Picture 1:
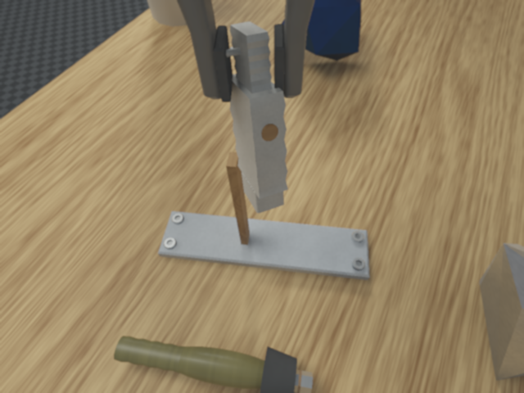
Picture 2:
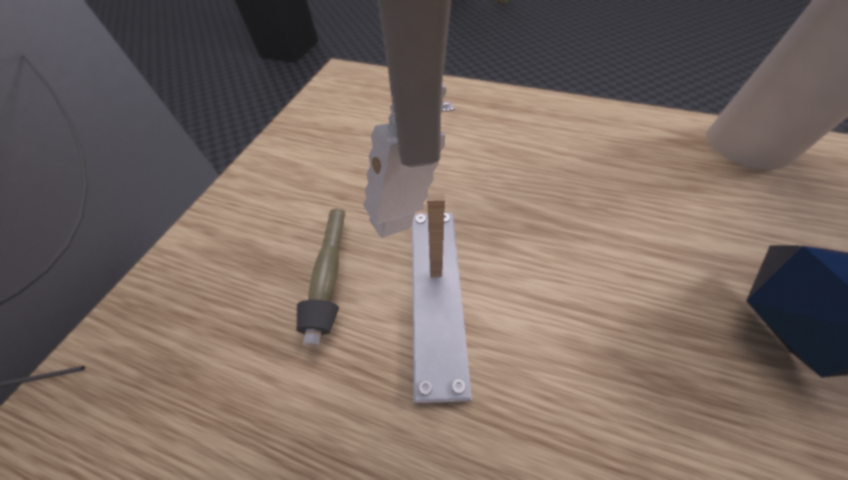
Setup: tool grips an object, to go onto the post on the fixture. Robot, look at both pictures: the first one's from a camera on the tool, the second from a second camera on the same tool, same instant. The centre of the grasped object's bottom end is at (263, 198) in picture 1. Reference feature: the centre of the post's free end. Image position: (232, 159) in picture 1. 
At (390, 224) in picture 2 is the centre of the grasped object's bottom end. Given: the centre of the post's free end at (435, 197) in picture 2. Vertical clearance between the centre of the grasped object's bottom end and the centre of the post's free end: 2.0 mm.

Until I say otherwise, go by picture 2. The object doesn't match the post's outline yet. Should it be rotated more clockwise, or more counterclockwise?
It should be rotated more clockwise.
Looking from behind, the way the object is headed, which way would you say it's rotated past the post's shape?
Counterclockwise.
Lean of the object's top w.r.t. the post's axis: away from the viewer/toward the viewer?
Away
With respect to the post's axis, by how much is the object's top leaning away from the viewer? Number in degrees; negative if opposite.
4
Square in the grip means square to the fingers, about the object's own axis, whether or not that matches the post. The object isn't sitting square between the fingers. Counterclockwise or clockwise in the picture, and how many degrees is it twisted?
Counterclockwise, 24°
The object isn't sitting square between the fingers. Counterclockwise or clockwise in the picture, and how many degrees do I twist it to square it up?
Clockwise, 24°
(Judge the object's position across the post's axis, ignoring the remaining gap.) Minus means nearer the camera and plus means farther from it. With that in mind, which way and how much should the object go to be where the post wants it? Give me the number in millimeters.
+13 mm
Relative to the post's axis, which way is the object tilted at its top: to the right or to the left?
Right
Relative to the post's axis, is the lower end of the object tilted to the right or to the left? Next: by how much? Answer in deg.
15° left
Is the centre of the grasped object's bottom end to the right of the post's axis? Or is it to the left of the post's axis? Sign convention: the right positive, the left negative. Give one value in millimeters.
-18
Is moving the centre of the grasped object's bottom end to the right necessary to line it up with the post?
Yes
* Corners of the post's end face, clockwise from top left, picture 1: (229, 151), (239, 152), (235, 166), (225, 166)
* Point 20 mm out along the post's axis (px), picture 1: (225, 117)
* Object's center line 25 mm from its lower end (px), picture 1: (257, 130)
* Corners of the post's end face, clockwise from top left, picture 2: (426, 193), (444, 193), (445, 200), (427, 201)
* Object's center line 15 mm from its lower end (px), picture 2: (396, 193)
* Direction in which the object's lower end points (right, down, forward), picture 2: [-0.23, 0.61, 0.76]
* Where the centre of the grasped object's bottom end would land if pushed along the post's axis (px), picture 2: (390, 227)
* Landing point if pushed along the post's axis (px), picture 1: (263, 201)
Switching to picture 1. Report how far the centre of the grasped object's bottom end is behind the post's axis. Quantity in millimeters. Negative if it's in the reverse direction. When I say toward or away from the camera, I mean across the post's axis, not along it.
-20
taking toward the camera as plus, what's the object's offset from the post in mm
+20 mm
